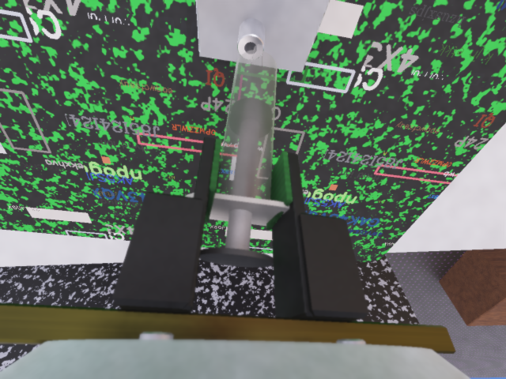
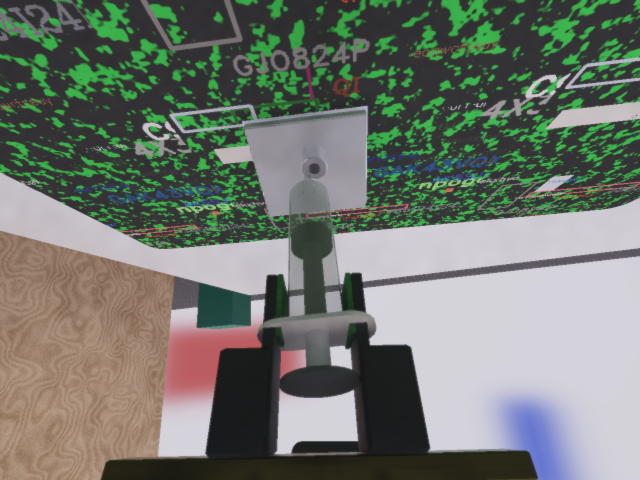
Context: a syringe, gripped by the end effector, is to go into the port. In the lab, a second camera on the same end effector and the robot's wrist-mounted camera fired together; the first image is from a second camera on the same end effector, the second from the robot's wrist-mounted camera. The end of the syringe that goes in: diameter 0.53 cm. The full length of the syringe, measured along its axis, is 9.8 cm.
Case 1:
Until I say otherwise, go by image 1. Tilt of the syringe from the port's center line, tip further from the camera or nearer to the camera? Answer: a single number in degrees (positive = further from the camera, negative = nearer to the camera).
1.1

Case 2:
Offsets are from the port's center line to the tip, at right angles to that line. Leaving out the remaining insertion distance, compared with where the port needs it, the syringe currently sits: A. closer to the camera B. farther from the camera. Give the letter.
A

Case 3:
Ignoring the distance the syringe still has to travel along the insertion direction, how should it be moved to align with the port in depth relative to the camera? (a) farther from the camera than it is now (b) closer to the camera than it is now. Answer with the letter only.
a

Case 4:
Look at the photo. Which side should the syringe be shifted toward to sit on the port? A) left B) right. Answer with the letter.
A

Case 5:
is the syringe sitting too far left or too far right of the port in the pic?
too far right

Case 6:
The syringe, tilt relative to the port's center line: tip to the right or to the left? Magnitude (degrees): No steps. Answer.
Right, 1.6°

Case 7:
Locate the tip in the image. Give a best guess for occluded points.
(258, 48)

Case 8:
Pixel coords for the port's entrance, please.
(250, 48)

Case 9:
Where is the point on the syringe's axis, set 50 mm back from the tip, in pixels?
(249, 132)

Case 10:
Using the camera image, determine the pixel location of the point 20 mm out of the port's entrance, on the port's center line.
(248, 77)

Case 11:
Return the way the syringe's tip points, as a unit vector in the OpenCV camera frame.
[0.09, -0.90, 0.43]

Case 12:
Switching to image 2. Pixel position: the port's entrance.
(314, 168)

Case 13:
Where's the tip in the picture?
(307, 177)

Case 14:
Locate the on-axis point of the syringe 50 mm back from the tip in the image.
(312, 254)

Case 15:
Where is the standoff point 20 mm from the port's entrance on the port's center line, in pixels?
(315, 193)

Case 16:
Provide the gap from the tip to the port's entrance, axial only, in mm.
3 mm

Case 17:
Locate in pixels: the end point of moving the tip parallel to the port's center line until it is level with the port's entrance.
(307, 174)

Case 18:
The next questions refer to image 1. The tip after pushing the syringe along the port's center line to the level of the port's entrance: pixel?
(258, 44)

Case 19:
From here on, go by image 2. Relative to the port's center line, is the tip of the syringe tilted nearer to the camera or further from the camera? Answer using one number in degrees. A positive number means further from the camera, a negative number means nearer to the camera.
-0.8

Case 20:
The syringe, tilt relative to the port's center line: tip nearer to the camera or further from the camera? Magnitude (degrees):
Nearer, 0.8°

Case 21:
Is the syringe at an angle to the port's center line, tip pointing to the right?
No

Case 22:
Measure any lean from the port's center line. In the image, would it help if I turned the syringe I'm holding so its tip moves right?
Yes

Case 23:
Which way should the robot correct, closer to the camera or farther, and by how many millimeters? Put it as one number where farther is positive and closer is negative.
-3 mm

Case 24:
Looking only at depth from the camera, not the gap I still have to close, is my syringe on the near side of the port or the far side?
It's on the far side.
